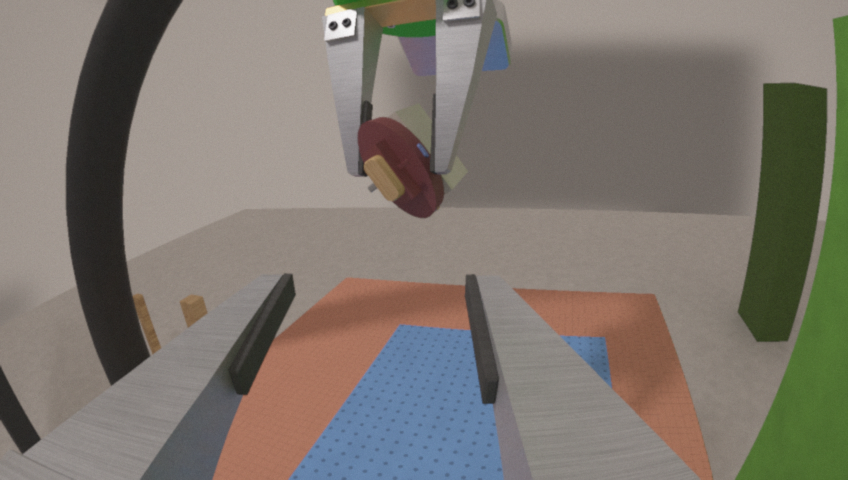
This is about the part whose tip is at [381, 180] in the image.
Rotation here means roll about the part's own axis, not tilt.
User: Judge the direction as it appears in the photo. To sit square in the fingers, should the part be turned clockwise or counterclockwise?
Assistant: Clockwise
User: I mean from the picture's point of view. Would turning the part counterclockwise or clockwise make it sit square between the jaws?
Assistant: Clockwise
